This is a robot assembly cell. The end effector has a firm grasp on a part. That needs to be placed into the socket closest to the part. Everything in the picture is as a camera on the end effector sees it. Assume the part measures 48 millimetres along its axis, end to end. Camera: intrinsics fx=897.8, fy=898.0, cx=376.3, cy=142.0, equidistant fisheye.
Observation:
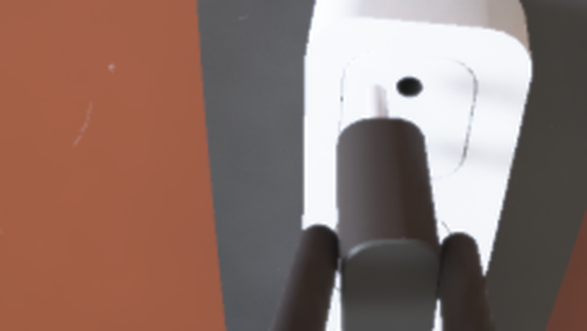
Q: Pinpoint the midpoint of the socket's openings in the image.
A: (405, 119)
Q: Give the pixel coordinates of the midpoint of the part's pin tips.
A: (374, 125)
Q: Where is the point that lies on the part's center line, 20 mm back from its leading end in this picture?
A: (380, 191)
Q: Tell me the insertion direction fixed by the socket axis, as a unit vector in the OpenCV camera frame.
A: [0.05, -0.67, 0.74]
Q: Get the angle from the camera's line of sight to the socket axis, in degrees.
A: 41
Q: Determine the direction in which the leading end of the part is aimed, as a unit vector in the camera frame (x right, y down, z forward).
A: [-0.06, -0.68, 0.73]
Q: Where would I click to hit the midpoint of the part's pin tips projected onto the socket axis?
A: (404, 142)
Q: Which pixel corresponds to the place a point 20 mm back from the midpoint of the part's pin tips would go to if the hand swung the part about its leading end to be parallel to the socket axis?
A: (369, 190)
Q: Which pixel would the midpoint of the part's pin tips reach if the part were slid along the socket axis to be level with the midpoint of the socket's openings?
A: (376, 102)
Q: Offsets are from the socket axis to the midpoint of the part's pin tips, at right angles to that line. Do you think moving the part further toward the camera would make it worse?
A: Yes
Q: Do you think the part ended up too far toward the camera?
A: Yes
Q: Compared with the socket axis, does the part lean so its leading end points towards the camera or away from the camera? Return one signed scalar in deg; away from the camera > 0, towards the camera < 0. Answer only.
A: -1
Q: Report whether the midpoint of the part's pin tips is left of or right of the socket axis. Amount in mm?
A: 6.8 mm left
